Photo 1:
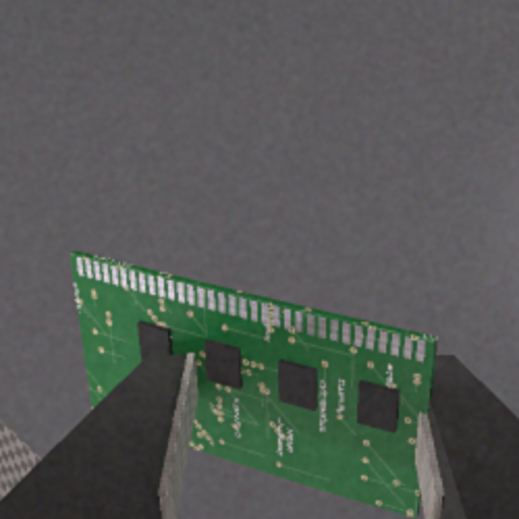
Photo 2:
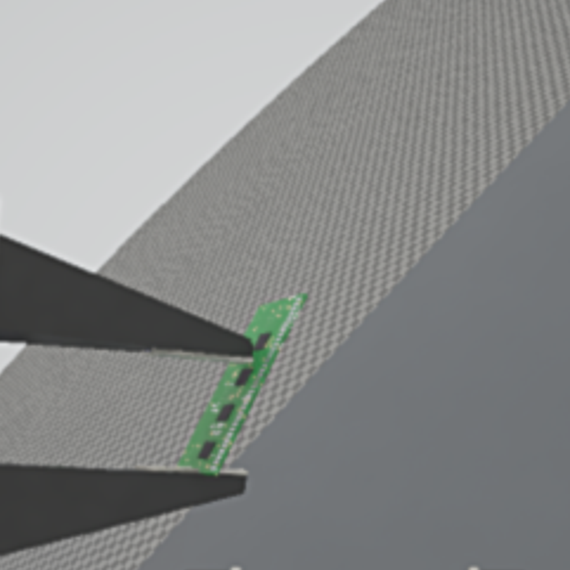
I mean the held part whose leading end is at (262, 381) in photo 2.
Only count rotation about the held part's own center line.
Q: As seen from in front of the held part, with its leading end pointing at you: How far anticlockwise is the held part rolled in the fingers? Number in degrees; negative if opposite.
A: -26
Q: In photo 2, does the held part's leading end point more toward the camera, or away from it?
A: toward
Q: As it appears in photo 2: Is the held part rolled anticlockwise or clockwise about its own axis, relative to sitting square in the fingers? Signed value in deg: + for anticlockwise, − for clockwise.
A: -26
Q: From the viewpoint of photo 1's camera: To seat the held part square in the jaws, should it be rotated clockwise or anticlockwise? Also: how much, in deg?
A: anticlockwise, 26°
